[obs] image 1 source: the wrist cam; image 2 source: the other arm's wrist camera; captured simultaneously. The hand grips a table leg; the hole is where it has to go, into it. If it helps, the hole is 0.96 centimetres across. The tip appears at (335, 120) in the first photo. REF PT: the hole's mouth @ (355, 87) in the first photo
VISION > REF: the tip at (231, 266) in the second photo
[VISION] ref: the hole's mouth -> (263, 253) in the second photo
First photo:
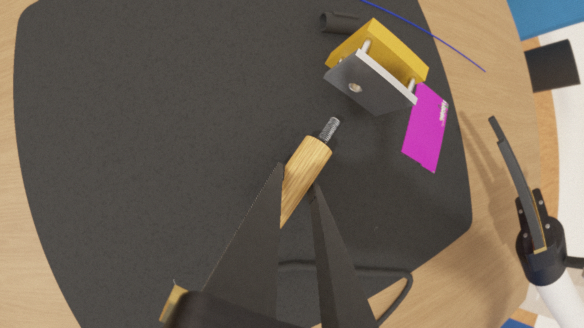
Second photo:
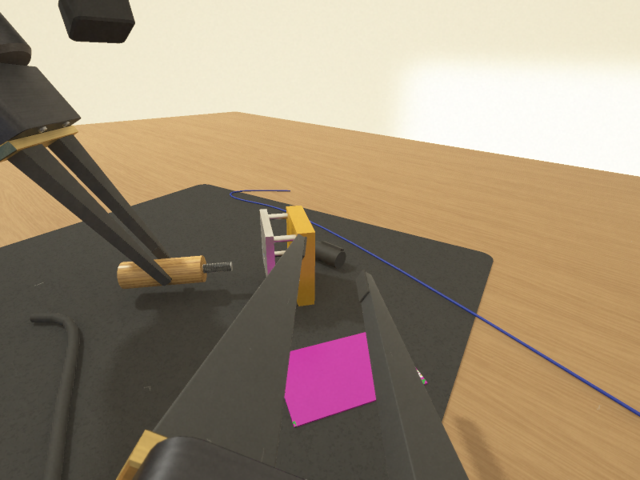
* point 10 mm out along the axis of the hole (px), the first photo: (350, 98)
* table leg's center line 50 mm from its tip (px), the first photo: (297, 177)
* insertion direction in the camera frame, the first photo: [0.46, -0.87, 0.16]
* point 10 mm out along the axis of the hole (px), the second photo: (251, 254)
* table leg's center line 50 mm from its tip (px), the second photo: (169, 271)
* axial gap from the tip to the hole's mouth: 26.8 mm
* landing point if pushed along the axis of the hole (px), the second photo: (264, 263)
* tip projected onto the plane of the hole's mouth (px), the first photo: (349, 91)
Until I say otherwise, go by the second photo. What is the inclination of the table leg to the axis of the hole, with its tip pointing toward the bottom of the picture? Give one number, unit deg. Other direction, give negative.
+0.9
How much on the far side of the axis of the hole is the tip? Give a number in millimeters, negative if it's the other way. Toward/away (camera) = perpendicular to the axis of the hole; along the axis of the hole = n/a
+3.6
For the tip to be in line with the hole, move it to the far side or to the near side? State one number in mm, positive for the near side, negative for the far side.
+3.6
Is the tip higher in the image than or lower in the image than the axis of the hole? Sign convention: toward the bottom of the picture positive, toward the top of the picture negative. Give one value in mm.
+7.9
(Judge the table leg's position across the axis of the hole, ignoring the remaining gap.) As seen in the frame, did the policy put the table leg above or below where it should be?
Below
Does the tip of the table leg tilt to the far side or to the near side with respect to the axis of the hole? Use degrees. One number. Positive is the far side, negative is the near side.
-6.9
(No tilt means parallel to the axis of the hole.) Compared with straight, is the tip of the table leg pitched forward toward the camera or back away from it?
The tip is pitched forward toward the camera.
